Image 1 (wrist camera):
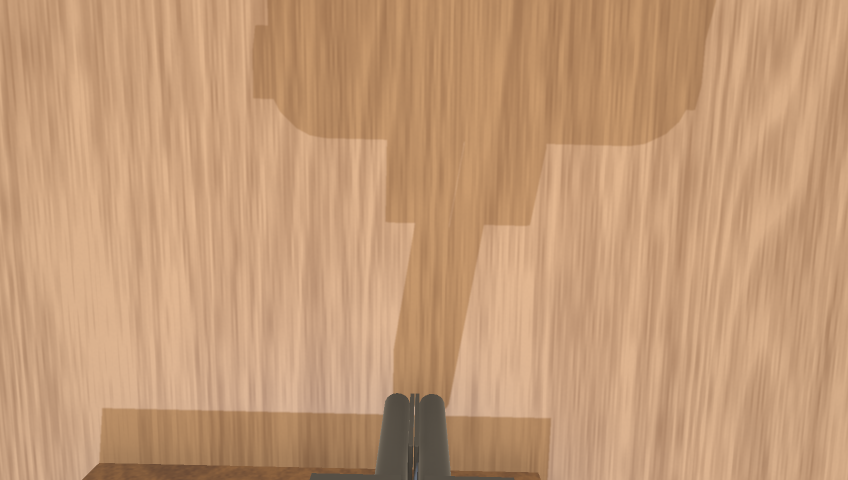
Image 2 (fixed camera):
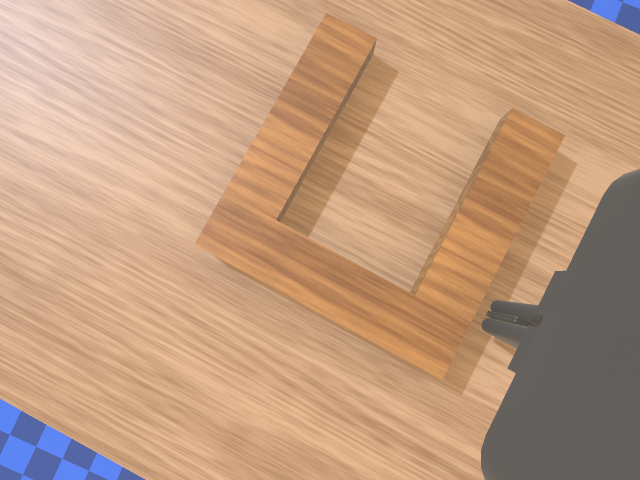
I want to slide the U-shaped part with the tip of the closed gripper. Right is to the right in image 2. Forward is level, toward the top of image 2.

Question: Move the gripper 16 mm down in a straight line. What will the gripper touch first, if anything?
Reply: The table
